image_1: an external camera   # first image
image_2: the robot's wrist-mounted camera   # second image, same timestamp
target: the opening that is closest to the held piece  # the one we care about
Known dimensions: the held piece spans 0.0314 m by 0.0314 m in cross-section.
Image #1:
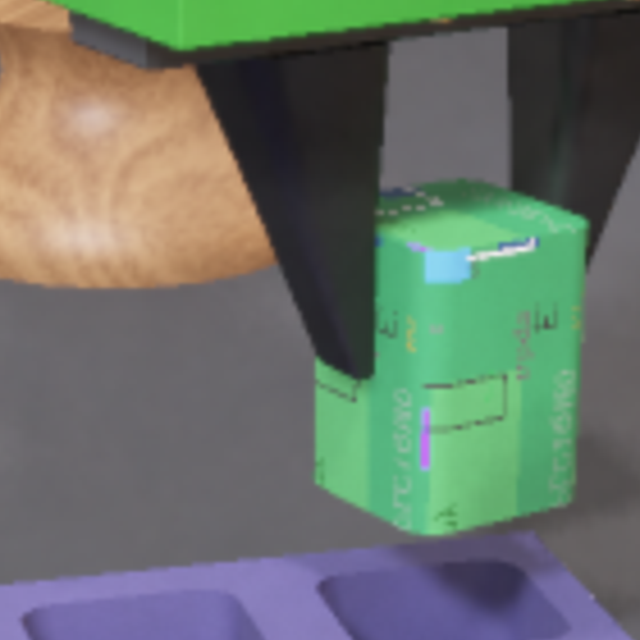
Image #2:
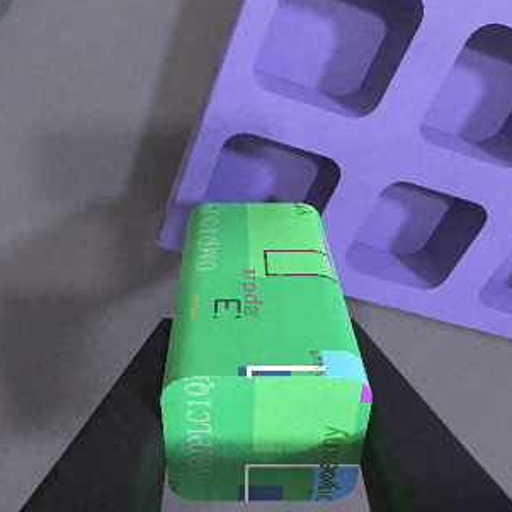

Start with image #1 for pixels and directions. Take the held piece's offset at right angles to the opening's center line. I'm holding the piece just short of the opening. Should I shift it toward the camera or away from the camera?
I should shift it toward the camera.

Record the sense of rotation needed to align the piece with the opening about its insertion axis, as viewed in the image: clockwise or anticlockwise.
clockwise
